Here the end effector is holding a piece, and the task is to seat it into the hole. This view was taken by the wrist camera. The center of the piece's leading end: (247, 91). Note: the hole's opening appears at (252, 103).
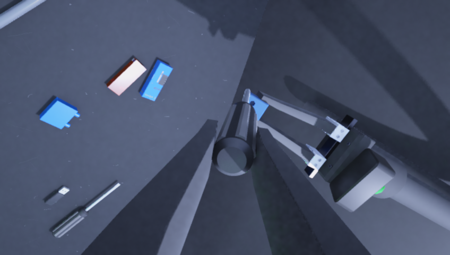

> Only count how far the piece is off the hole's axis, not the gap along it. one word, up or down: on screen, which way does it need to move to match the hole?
down
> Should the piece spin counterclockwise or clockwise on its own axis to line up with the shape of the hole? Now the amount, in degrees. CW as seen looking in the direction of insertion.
Can't tell exactly from this view: somewhere between 38 degrees clockwise and 7 degrees counterclockwise. I'd look again from closer, or from another side.
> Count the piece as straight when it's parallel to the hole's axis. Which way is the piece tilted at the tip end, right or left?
Right
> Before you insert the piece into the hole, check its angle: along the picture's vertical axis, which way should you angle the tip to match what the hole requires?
Down
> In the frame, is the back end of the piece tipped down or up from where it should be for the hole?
down
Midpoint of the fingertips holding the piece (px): (234, 142)
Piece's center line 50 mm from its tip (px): (245, 102)
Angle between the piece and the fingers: 6 degrees
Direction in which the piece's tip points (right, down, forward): [0.13, -0.33, 0.93]
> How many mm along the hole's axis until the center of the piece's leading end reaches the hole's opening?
Unclear when looking along the axis: roughly 0 to 23 mm. A side view would help.
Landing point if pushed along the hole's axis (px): (247, 90)
